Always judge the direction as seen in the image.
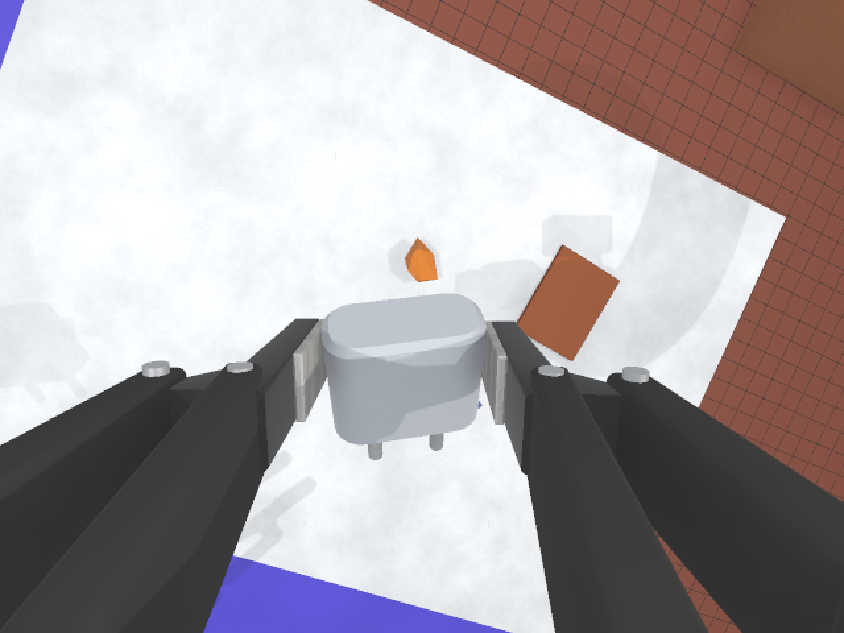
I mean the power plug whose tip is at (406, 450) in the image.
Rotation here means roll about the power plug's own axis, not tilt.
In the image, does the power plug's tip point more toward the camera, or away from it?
away
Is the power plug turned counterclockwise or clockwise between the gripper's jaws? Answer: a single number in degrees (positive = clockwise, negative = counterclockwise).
-12
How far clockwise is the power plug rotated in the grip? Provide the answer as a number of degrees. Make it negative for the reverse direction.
-12
